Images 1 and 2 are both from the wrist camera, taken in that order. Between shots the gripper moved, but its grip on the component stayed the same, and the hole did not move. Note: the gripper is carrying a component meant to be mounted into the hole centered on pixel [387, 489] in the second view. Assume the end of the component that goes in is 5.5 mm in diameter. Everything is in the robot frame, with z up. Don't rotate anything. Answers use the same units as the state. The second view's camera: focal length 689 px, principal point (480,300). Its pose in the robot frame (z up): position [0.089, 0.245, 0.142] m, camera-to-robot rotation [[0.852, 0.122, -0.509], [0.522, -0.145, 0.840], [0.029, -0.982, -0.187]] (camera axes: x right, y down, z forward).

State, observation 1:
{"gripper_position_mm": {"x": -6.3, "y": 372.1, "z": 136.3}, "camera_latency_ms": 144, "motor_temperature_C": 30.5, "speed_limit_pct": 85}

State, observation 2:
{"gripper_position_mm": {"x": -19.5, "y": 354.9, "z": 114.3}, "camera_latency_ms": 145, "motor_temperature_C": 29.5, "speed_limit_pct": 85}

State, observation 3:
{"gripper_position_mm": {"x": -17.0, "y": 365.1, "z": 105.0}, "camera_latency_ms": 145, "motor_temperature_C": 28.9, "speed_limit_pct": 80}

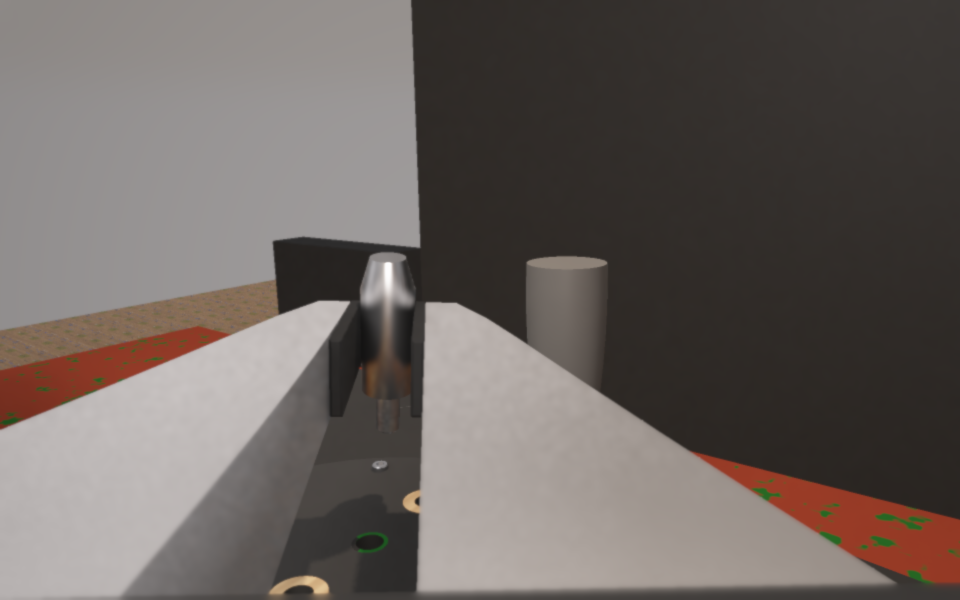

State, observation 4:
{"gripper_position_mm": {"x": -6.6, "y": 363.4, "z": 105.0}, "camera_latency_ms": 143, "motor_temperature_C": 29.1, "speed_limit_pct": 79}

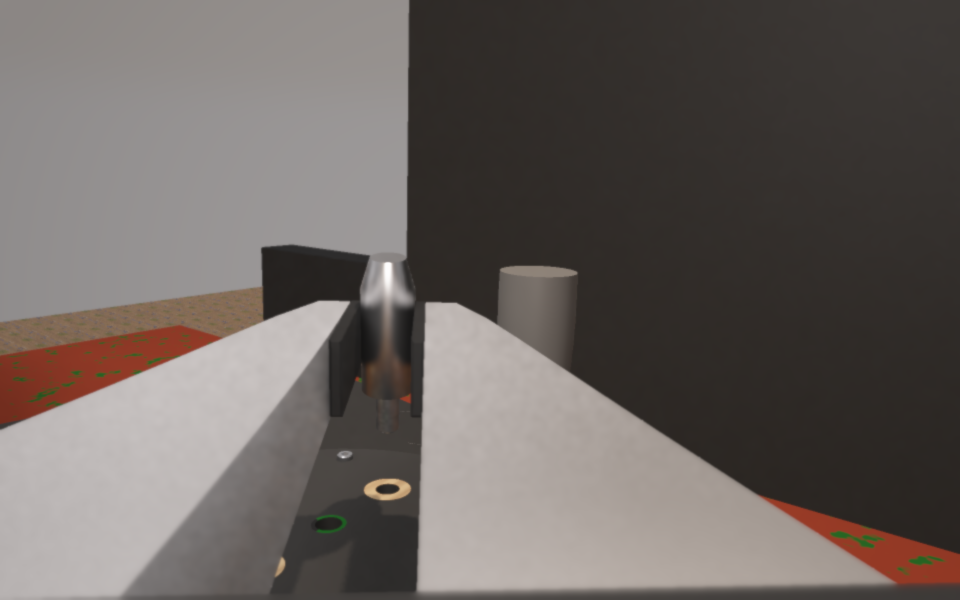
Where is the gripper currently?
{"x": -6.6, "y": 363.4, "z": 105.0}

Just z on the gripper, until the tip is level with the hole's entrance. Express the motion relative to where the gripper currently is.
{"x": 0.0, "y": 0.0, "z": -15.0}

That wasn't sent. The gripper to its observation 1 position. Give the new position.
{"x": -6.3, "y": 372.1, "z": 136.3}
